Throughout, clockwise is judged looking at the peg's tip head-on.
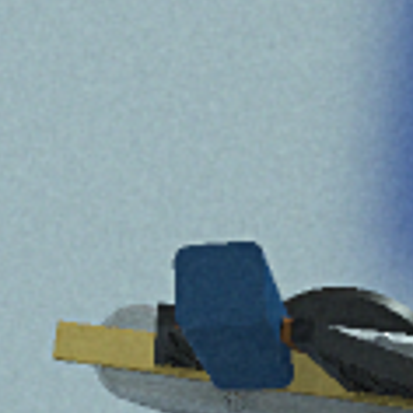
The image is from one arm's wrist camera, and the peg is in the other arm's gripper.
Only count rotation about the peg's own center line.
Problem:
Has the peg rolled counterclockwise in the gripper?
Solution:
Yes
